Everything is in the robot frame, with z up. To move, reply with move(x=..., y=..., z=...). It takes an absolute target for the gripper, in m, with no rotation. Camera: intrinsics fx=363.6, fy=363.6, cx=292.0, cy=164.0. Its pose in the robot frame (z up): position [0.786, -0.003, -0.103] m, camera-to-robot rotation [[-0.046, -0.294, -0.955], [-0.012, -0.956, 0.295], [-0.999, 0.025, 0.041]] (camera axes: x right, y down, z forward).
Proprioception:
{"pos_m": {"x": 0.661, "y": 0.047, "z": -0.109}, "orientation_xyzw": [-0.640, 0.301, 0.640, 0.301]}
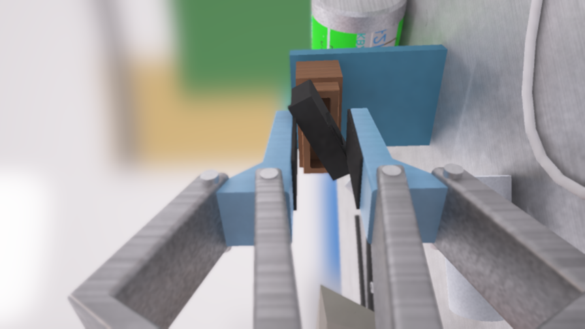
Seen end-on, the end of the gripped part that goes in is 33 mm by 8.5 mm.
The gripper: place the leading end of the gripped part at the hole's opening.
move(x=0.652, y=0.043, z=-0.109)
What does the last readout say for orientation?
[-0.640, 0.301, 0.640, 0.301]
